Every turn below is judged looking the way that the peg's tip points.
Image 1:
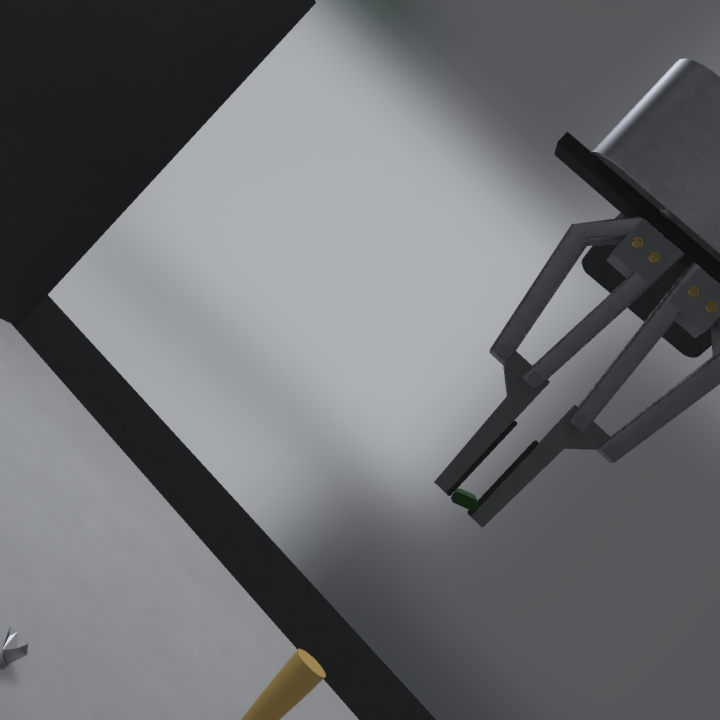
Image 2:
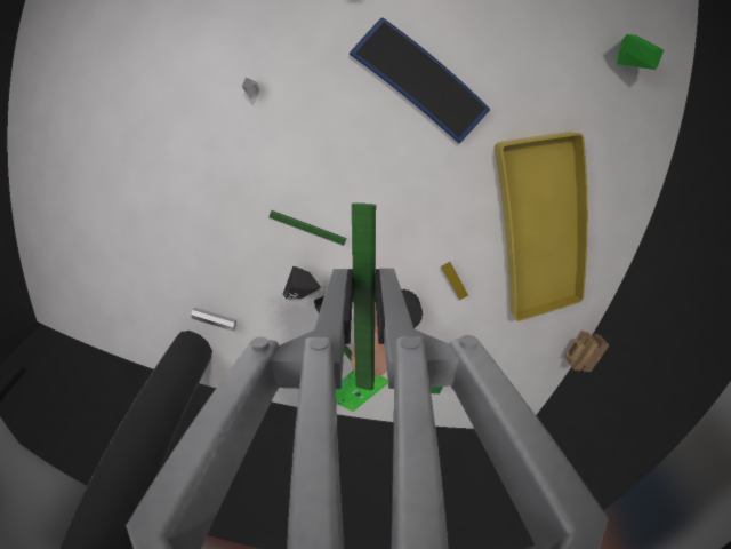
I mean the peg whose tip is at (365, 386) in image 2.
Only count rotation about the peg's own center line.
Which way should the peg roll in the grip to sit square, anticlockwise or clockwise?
Anticlockwise
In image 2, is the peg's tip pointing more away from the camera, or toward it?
Away
